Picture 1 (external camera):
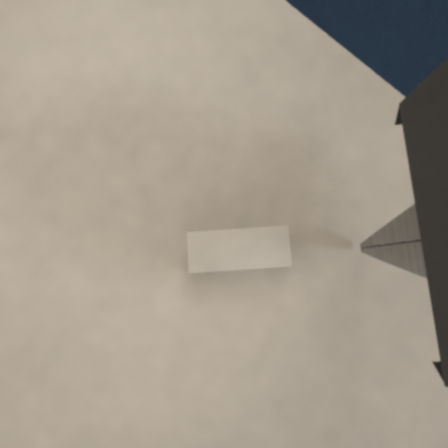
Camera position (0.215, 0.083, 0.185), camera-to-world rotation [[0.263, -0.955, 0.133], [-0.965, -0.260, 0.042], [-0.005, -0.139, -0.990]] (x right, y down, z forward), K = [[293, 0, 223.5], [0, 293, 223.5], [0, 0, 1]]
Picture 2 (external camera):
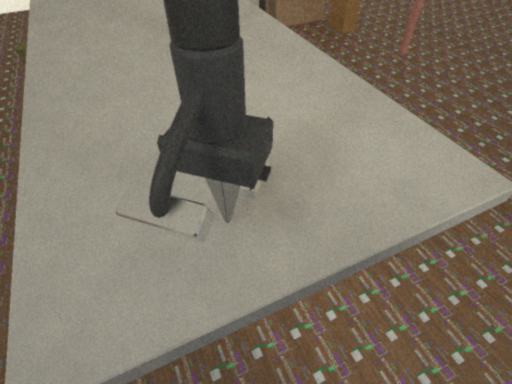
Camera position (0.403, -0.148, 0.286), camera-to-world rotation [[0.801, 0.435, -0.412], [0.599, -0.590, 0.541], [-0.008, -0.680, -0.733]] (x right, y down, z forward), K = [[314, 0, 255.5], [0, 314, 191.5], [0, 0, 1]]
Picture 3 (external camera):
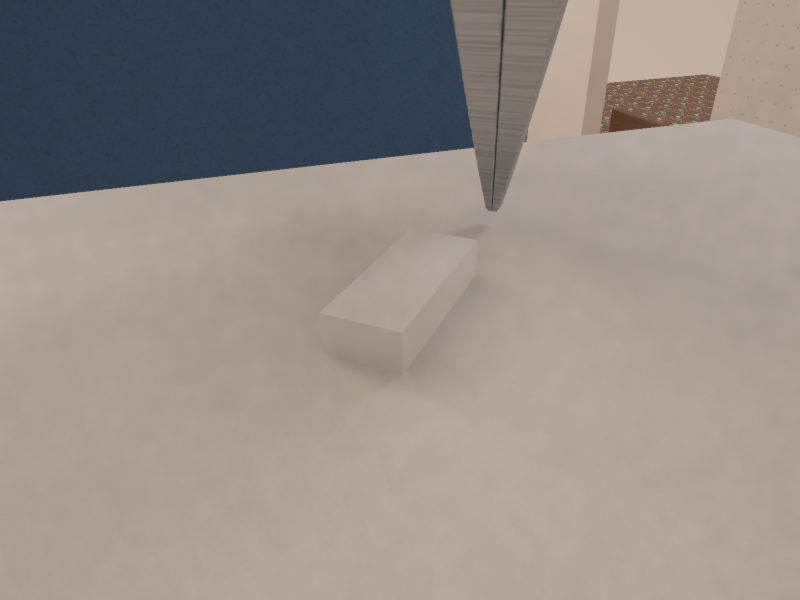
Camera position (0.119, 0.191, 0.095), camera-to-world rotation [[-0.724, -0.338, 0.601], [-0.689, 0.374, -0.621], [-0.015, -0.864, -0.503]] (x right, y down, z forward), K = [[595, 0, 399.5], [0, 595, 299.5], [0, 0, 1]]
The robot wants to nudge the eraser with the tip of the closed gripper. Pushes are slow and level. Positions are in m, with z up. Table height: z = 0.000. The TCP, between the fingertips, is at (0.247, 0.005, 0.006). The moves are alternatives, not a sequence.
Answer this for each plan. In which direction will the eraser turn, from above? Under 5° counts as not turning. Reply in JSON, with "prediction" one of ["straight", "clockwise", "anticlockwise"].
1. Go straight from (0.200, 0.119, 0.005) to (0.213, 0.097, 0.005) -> {"prediction": "straight"}
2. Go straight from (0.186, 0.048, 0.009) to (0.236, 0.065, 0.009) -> {"prediction": "anticlockwise"}
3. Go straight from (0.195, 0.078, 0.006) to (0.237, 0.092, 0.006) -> {"prediction": "clockwise"}
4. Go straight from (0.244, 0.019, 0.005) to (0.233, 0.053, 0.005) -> {"prediction": "straight"}
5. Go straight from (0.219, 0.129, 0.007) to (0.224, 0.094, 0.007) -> {"prediction": "straight"}
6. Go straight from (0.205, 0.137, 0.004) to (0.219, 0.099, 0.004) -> {"prediction": "straight"}
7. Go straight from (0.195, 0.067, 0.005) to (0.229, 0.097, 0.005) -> {"prediction": "clockwise"}
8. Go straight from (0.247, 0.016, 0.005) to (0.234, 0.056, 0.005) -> {"prediction": "straight"}
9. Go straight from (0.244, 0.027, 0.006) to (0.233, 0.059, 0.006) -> {"prediction": "straight"}
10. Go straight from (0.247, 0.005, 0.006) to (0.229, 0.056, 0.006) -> {"prediction": "straight"}
